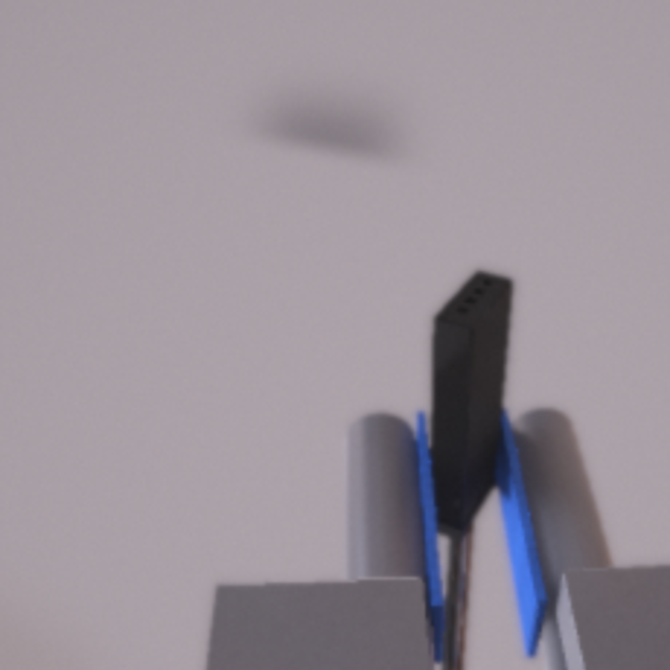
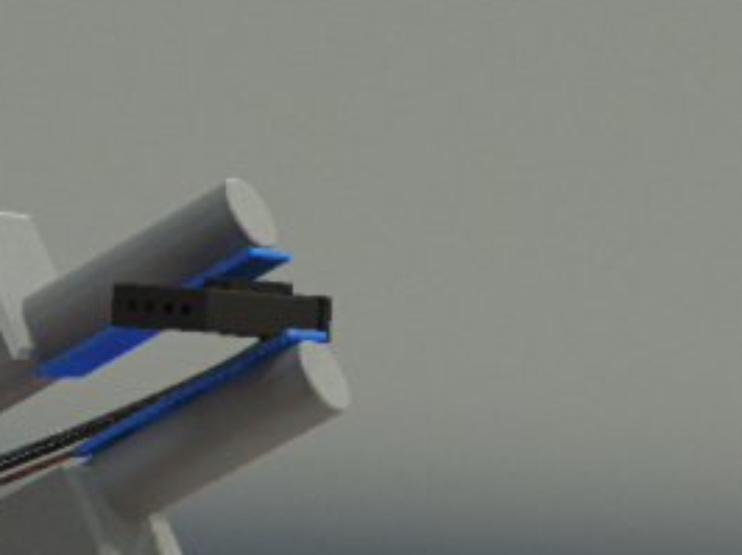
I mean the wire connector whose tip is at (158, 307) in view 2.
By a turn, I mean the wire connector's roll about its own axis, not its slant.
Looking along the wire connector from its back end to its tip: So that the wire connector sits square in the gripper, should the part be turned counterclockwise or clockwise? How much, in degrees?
30° clockwise

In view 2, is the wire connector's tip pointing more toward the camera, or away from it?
toward
